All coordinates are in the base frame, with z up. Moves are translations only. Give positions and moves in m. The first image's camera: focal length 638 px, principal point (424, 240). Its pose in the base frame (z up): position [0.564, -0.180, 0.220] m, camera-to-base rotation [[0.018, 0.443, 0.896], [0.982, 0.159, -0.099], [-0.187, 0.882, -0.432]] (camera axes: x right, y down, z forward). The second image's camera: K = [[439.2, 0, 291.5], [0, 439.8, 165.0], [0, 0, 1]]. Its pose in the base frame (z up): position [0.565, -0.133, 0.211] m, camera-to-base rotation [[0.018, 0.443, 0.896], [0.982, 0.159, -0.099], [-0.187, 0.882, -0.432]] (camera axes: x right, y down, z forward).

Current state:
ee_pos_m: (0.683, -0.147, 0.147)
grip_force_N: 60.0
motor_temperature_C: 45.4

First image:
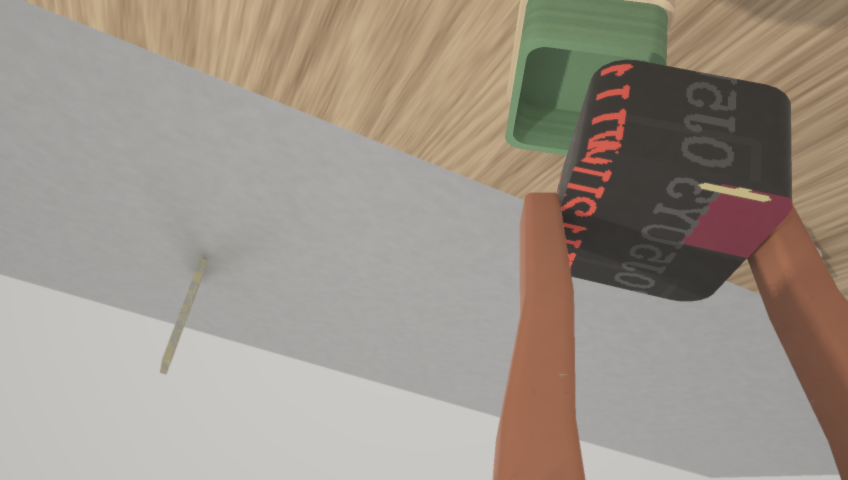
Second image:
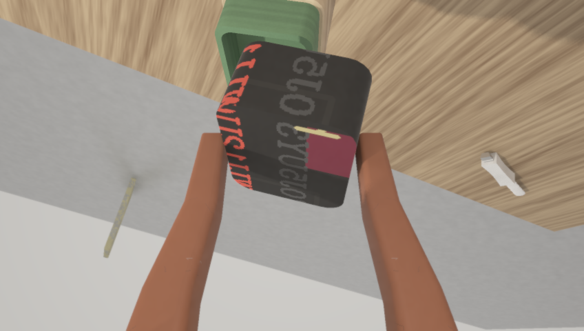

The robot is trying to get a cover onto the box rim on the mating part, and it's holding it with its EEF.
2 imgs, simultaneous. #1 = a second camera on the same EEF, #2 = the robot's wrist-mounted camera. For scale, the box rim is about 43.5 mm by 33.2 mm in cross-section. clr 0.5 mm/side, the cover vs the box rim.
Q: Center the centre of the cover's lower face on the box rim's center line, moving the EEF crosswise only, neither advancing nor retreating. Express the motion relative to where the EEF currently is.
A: (0.012, -0.017, 0.000)
